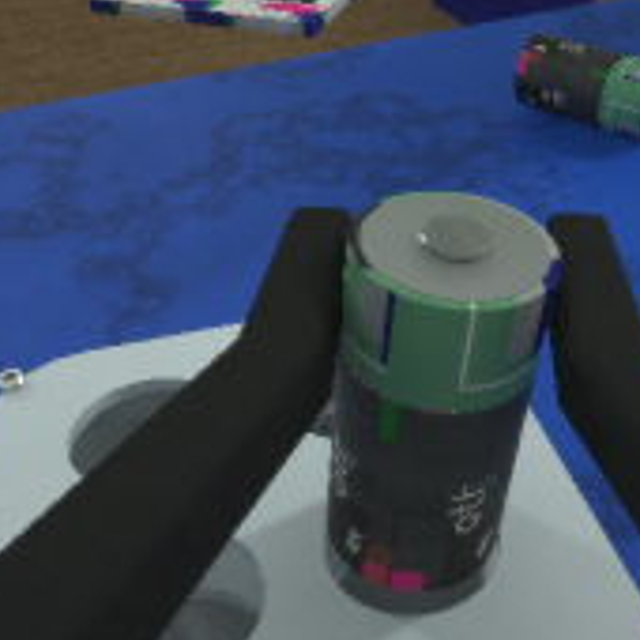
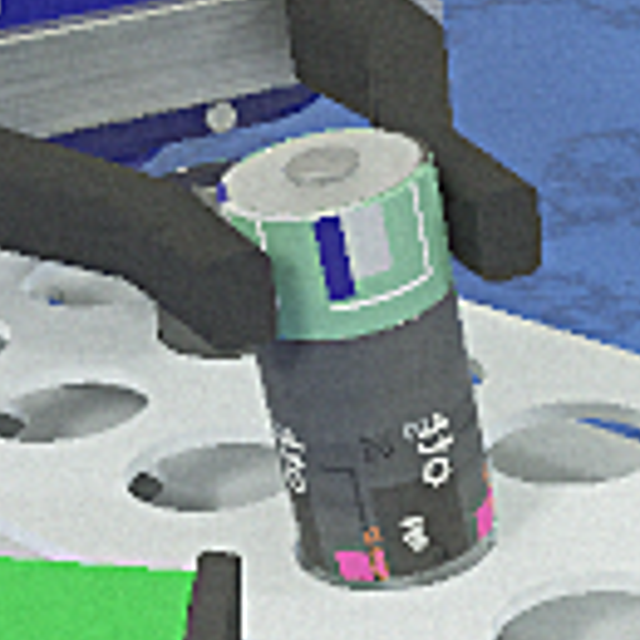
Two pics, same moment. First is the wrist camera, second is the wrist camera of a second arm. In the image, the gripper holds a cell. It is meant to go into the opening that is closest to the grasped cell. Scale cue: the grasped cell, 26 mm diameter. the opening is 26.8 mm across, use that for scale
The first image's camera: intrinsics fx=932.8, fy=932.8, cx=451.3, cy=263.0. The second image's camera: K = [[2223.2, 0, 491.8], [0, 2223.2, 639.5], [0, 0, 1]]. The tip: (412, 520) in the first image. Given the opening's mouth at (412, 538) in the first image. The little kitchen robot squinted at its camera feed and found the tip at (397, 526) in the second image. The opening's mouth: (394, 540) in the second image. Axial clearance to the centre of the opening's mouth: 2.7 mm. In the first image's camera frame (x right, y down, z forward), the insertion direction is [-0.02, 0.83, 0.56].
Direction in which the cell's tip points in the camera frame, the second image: [0.15, 0.81, 0.56]
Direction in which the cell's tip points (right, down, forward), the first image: [-0.13, 0.82, 0.56]
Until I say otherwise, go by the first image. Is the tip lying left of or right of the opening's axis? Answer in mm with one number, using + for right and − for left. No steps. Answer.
0
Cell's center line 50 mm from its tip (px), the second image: (323, 170)
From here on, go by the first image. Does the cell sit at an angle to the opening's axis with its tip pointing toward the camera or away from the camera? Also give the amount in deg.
0°
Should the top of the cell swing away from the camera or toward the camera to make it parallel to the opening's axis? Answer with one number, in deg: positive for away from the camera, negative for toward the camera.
0
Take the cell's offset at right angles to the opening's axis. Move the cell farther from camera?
No
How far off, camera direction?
1 mm too far from the camera.
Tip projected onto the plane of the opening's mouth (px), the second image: (399, 544)
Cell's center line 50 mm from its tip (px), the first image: (455, 243)
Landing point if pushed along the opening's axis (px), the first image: (412, 531)
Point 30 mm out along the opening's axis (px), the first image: (412, 389)
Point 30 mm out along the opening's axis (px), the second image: (374, 330)
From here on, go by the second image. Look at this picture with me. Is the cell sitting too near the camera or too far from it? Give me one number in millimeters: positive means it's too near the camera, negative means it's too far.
+1 mm
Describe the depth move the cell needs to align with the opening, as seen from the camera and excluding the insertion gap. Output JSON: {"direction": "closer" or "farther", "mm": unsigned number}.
{"direction": "farther", "mm": 1}
